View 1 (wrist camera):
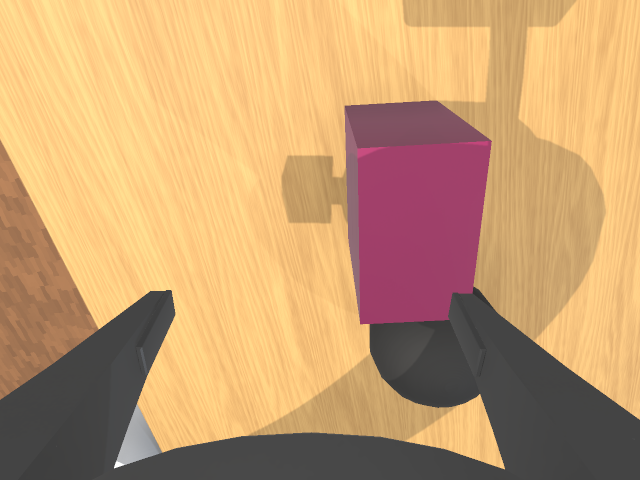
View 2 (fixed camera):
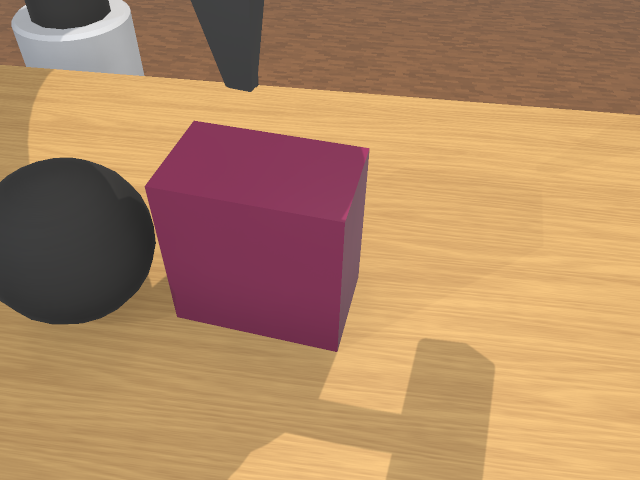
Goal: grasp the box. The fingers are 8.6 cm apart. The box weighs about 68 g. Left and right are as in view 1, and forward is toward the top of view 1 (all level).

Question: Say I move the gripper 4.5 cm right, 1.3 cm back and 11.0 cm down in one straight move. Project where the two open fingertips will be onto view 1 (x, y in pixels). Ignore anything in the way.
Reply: (318, 203) and (474, 205)

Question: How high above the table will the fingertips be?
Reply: 0.4 cm

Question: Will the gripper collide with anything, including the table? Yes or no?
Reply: Yes
